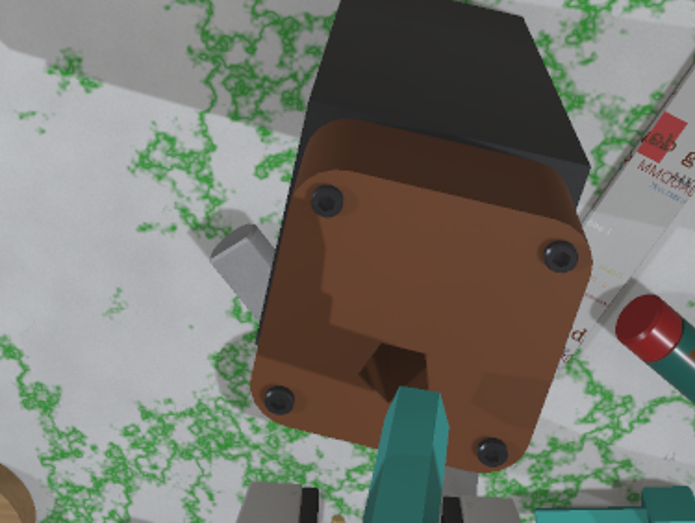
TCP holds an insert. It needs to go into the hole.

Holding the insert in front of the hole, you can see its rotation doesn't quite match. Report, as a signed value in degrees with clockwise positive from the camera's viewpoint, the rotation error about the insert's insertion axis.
-10.3 degrees
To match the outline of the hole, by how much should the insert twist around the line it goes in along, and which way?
Clockwise, 10.3°.
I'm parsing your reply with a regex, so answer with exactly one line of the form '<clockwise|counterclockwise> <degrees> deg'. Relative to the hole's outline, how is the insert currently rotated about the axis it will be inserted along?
counterclockwise 10.3 deg
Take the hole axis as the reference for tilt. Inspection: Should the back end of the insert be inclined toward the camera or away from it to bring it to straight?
The back end should be inclined 3.2° away from the camera.
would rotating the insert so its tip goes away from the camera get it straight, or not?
no
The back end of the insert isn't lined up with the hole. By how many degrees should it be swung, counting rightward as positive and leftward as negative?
+6.3°
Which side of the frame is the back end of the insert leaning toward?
Left
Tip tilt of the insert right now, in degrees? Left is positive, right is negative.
-6.3°
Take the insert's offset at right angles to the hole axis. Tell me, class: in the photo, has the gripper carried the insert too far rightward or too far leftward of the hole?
It has carried it too far rightward.
